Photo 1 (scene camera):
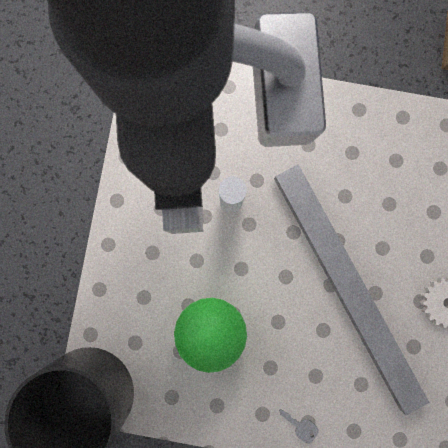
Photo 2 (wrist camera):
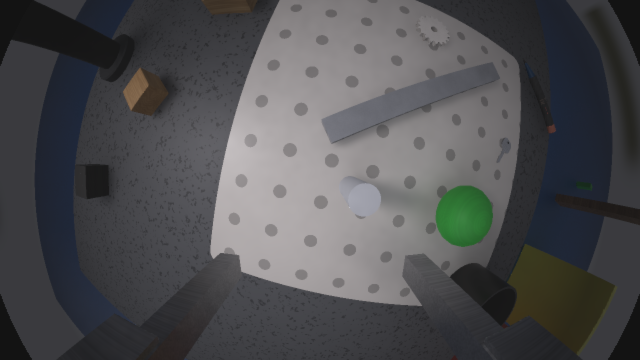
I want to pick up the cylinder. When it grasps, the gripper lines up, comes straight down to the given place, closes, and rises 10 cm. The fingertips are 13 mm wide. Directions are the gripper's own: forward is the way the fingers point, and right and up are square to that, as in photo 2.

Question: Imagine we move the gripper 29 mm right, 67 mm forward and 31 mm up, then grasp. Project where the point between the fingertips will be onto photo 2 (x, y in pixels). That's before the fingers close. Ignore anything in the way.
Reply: (358, 194)

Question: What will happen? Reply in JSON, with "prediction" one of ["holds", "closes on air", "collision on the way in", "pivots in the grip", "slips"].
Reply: {"prediction": "holds"}
